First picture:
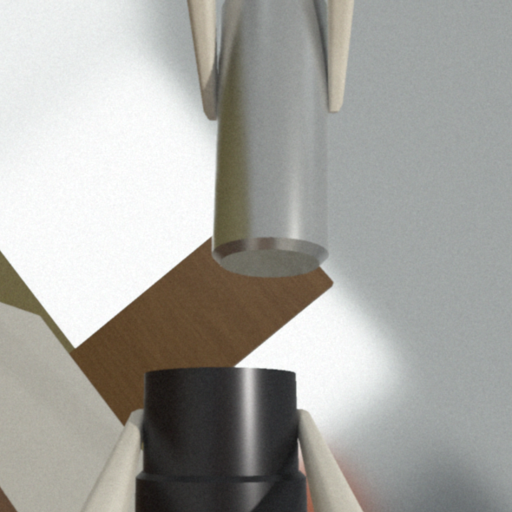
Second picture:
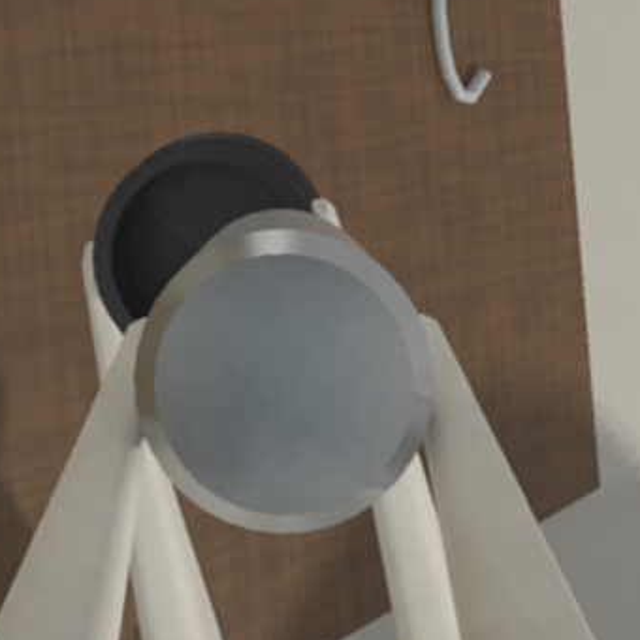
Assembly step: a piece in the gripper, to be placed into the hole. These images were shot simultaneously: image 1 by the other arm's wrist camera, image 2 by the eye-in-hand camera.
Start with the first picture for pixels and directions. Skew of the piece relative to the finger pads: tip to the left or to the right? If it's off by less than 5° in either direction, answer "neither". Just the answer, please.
neither
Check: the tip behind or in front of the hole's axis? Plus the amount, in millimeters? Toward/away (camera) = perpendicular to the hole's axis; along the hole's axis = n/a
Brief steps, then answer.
Tip at [269, 264], hole at [220, 374]
Gap along the axis ≈ 23.6 mm
Pushed straight in, it lands at [271, 371]
Its miss has a component of 2.5 px toward the viewer
Scale that way ≈ 0.41 px/mm
Offset = 2.5 / 0.41 = 6.1 mm
Final answer: In front, 6.1 mm
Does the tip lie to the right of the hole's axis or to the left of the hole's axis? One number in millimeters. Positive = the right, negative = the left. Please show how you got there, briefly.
Tip at [269, 264], hole at [220, 374]
Gap along the axis ≈ 23.6 mm
Pushed straight in, it lands at [271, 371]
Its miss has a component of 51.8 px to the right
Scale that way ≈ 4.58 px/mm
Offset = 51.8 / 4.58 = 11.3 mm
Final answer: 11.3
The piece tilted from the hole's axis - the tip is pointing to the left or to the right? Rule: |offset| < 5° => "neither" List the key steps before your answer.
Tip at [269, 264]
50 mm back along its center line: [272, 61]
If it were straight, that would be at [265, 58]
The difference has a component of 7.6 px to the right
At about 4.26 px/mm, that's 7.6 / 4.26 = 1.8 mm
Its back end leans asin(1.8 / 50) = 2° that way, so its tip points to the left
Final answer: neither
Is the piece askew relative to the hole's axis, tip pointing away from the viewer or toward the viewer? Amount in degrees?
Toward, 1°
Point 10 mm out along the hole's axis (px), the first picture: [219, 330]
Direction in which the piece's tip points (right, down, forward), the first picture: [-0.03, 0.98, -0.21]
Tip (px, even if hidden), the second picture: [282, 307]
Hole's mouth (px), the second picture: [205, 256]
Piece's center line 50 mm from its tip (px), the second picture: [283, 360]
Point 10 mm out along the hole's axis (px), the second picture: [199, 263]
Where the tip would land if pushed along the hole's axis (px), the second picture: [286, 286]
